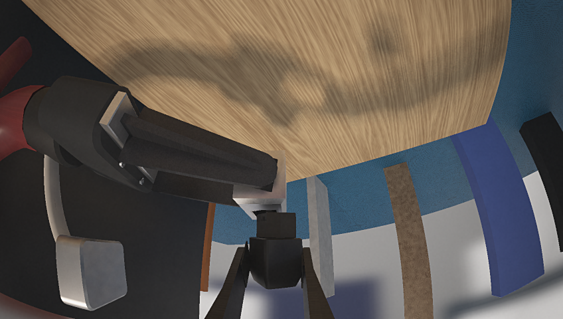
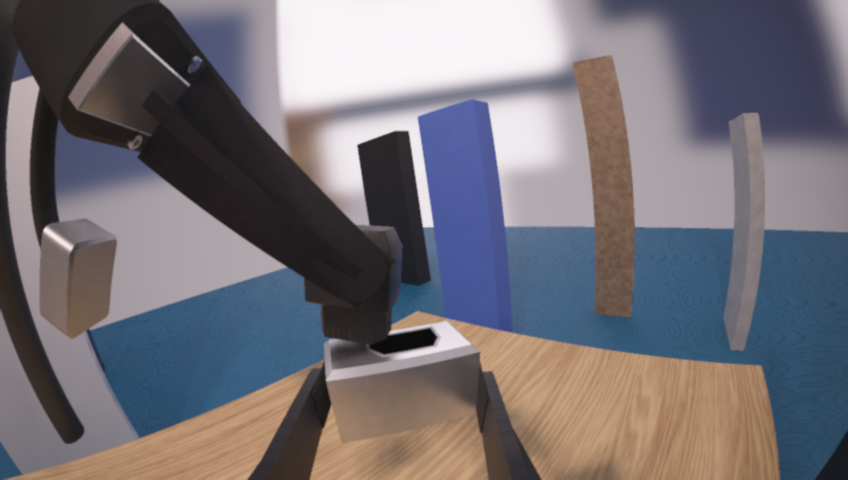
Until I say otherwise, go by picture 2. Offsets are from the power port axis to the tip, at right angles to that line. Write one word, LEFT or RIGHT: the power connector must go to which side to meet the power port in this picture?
RIGHT

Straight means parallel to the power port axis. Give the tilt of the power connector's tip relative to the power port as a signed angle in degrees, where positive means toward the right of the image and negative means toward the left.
-6.3°

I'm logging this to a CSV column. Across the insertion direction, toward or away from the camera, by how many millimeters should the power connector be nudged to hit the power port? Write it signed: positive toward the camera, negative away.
3.9

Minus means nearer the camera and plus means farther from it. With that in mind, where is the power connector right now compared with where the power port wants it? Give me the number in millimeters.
+3.9 mm

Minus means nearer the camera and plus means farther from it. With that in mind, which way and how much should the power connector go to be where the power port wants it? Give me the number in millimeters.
-3.9 mm

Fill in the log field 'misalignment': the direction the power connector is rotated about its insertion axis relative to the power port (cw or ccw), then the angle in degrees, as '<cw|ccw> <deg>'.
cw 25.7
